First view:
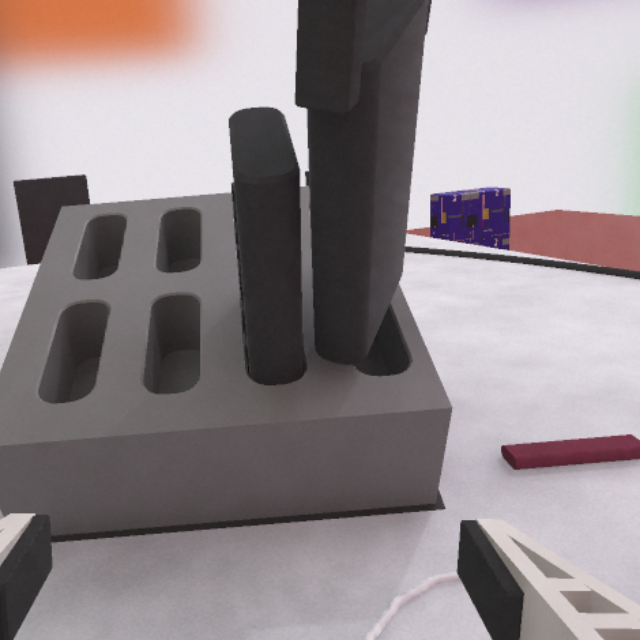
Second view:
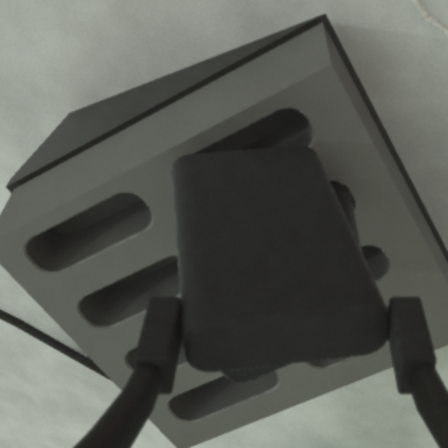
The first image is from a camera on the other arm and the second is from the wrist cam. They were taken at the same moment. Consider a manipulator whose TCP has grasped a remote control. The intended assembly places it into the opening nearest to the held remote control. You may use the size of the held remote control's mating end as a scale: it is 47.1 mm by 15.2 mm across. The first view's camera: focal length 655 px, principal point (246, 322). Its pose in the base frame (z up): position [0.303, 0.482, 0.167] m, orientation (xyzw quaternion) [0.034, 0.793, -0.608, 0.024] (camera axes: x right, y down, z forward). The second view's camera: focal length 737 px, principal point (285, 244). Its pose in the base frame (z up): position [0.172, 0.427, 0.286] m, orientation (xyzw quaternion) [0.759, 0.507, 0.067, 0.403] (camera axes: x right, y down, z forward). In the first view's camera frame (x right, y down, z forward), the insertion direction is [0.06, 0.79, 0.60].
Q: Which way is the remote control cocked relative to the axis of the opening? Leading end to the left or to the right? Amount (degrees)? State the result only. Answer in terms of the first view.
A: right, 0.5°

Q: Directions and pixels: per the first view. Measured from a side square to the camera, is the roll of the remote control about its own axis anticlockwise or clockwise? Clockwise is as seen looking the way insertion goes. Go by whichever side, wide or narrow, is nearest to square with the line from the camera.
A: clockwise

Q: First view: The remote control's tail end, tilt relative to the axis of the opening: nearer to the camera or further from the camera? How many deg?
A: nearer, 8.0°

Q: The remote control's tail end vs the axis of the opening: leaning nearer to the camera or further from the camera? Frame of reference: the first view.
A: nearer

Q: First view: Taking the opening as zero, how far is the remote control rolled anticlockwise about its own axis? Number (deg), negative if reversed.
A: -28.6

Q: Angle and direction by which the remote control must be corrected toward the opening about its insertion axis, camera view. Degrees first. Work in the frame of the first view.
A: 28.6° counterclockwise

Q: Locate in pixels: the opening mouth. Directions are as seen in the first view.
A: (368, 321)

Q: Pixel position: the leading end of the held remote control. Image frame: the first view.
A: (360, 309)

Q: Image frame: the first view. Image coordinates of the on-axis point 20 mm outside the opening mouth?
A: (372, 265)

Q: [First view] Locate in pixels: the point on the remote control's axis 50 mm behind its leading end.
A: (366, 163)

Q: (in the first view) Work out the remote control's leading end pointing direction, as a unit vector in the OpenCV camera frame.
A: [0.10, 0.70, 0.70]

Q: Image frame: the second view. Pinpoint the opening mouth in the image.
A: (243, 156)

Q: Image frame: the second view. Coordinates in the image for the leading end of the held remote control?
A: (246, 169)

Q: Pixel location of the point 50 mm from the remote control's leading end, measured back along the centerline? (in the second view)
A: (268, 256)

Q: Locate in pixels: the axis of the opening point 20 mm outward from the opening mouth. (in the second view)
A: (241, 187)

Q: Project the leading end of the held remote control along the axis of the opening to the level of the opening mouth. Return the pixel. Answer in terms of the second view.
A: (246, 162)

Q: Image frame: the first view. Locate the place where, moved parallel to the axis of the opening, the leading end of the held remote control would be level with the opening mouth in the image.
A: (360, 321)

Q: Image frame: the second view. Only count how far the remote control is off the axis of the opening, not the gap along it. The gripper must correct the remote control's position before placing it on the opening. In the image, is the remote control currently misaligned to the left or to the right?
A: To the right

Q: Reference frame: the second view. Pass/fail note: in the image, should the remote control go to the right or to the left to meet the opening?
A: To the left
